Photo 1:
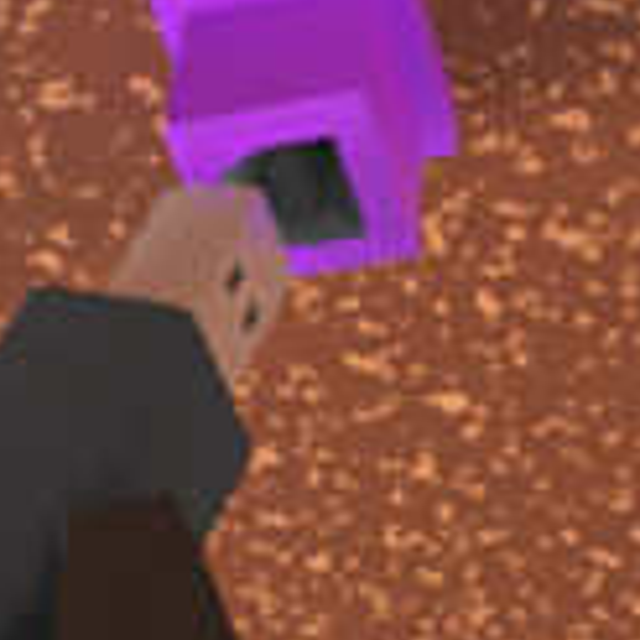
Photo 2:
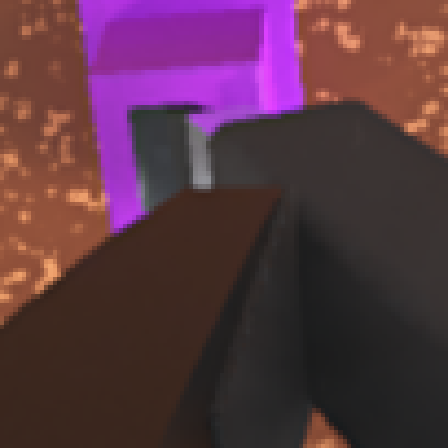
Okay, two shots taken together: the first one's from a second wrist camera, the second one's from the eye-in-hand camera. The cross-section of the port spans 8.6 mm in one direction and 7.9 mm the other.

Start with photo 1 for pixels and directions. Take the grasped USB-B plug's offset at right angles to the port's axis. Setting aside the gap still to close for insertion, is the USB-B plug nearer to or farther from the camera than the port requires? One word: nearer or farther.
farther

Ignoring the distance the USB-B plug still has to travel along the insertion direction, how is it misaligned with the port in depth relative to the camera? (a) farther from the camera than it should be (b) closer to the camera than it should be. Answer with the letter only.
a
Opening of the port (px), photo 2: (185, 155)

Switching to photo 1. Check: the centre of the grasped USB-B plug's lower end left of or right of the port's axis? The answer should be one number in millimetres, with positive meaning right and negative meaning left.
-3.7

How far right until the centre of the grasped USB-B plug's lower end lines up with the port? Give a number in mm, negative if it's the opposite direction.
3.7
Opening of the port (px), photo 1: (292, 196)
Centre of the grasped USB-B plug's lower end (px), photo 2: (238, 157)
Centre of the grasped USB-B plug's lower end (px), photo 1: (229, 225)
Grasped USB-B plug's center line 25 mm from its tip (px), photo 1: (46, 537)
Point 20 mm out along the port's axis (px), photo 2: (166, 280)

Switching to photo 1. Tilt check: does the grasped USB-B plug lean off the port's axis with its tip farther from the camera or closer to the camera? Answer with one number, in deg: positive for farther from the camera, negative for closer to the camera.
-12

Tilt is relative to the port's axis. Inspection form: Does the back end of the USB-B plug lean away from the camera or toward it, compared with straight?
The back end leans 12° away from the camera.
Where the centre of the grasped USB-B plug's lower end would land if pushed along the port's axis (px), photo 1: (231, 209)
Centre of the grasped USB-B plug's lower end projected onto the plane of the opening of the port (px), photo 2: (238, 149)
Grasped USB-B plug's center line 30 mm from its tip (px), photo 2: (401, 300)

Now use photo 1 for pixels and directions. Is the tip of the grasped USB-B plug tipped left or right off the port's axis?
Right
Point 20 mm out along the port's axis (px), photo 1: (266, 423)
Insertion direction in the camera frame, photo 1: [0.14, -0.54, 0.83]
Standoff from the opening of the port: 1.6 mm

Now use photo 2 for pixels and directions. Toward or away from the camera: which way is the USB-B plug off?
Toward the camera

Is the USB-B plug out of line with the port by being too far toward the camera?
Yes

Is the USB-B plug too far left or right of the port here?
right

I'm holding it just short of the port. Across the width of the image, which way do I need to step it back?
To the left.
